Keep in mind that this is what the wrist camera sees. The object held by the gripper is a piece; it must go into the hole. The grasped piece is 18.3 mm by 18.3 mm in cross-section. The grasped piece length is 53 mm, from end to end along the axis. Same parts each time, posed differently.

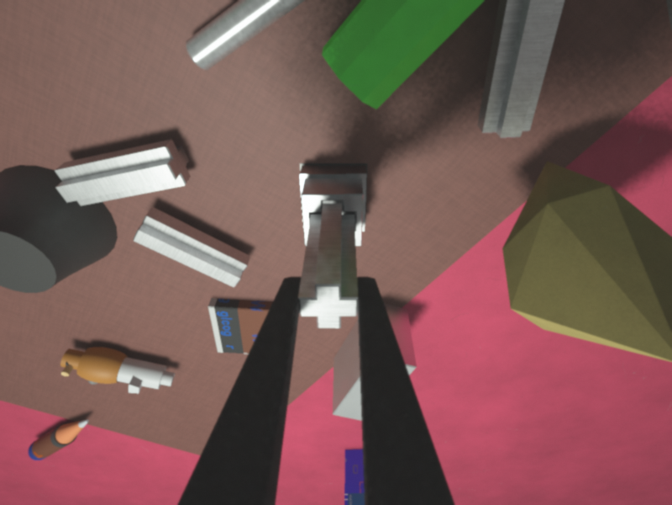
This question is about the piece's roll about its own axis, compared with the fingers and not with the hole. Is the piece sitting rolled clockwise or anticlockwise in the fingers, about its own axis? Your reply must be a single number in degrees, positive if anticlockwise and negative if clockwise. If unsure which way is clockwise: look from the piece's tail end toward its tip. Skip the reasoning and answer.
0
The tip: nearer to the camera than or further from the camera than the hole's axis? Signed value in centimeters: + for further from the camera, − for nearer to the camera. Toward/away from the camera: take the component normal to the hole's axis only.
0.00
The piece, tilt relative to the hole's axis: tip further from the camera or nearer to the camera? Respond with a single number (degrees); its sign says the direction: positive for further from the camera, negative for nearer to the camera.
0

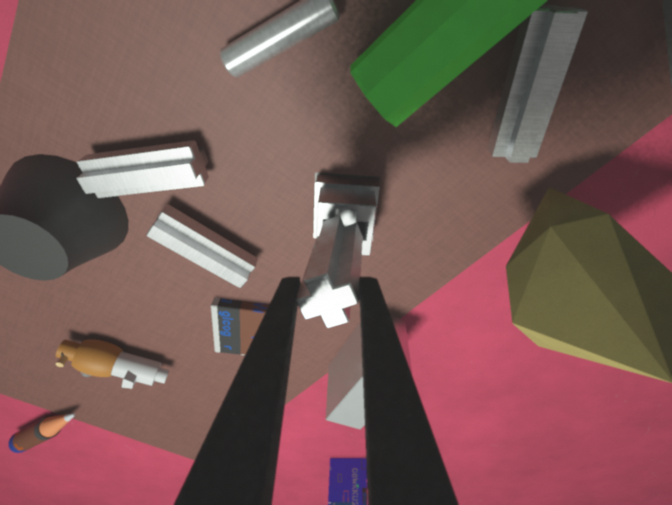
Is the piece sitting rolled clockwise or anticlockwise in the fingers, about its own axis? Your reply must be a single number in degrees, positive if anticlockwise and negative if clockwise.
22
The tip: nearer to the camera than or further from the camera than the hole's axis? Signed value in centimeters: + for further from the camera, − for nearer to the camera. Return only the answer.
0.05
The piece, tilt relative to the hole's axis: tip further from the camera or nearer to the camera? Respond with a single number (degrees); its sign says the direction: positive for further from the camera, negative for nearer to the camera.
8

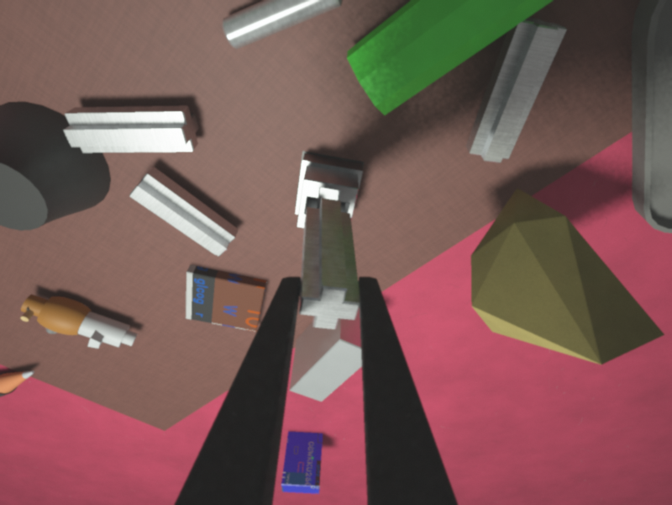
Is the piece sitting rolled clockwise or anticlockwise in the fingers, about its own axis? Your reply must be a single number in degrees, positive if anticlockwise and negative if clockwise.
-11
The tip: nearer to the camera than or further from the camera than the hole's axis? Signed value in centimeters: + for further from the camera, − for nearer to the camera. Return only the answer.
-0.52
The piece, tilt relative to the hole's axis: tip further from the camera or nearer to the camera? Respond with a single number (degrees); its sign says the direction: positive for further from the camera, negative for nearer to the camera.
-3
